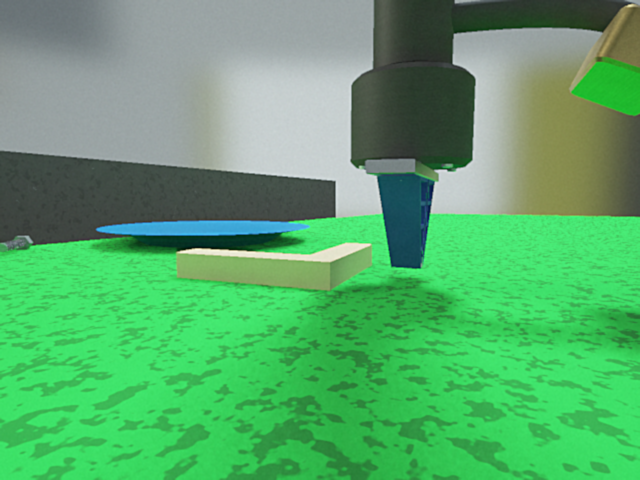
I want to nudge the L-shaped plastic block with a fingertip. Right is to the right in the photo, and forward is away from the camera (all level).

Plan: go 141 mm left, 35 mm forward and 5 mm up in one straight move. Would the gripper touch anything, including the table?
Yes.
